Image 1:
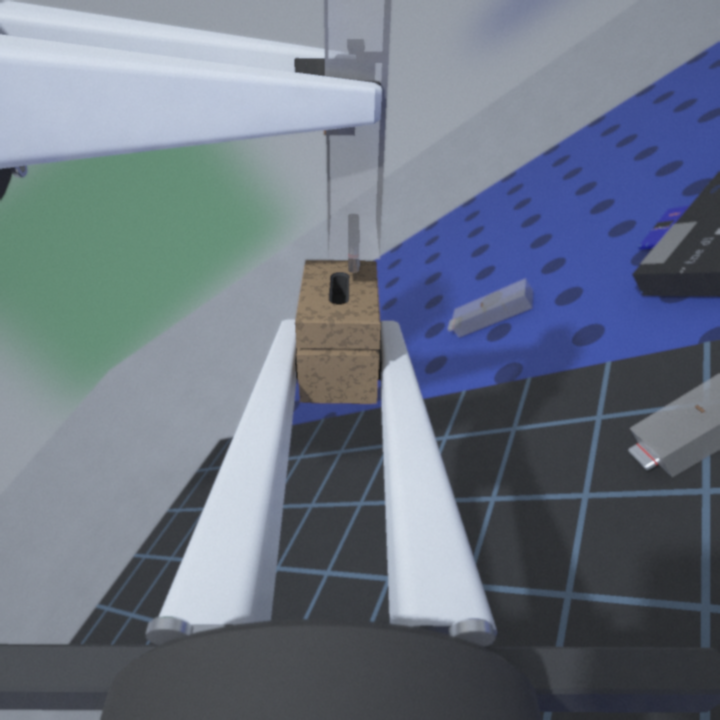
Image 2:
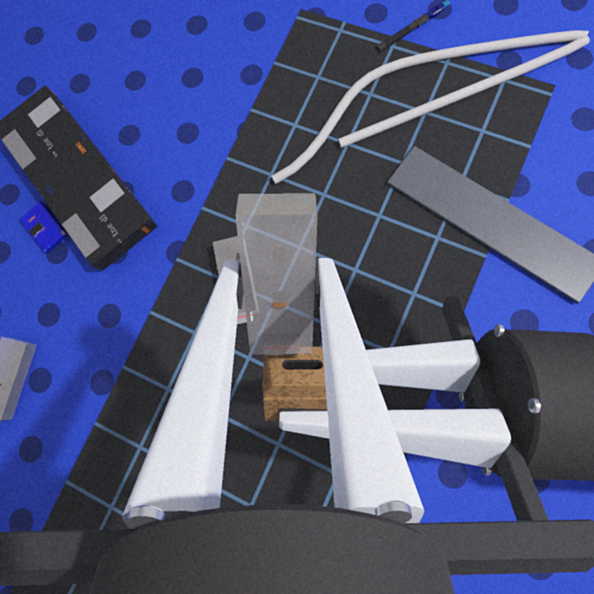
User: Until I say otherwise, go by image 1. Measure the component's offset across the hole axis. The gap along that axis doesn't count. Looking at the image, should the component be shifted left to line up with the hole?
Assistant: Yes
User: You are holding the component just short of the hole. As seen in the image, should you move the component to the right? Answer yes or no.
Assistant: No
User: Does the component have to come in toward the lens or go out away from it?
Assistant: in
